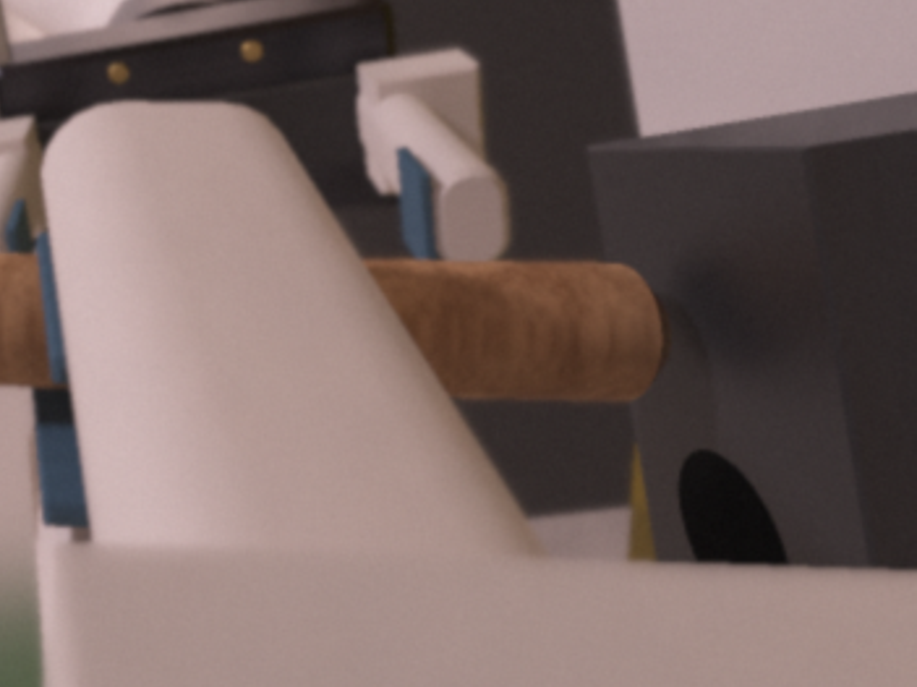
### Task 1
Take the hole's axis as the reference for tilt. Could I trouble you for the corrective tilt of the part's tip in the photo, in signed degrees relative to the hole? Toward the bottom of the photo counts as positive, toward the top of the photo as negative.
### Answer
-9°

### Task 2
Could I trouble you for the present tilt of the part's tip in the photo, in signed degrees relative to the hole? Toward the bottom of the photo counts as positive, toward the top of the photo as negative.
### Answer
+9°

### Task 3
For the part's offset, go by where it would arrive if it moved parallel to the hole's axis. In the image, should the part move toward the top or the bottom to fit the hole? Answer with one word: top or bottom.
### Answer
bottom

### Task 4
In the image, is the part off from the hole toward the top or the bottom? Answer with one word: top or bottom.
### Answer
top

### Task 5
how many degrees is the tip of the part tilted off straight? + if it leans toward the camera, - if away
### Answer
-8°
